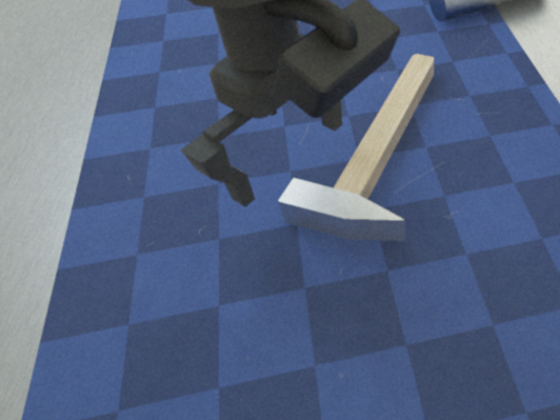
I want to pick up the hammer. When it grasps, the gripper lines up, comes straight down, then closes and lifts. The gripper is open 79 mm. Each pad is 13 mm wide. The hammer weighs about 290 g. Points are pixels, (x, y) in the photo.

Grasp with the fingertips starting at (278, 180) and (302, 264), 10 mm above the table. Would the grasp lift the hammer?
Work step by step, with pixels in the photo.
Way in: clear.
The fingers overlap it by 12 mm from their tips.
They meet a corner or a slope.
That's too steep for friction to hold.
Answer: No
